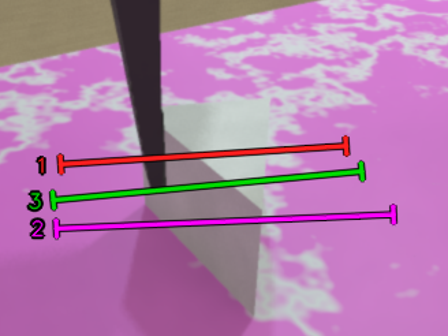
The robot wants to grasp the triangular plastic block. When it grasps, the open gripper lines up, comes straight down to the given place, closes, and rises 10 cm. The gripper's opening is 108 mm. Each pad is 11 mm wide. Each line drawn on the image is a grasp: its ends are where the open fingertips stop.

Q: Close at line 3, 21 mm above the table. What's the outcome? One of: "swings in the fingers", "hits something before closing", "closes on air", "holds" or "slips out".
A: holds
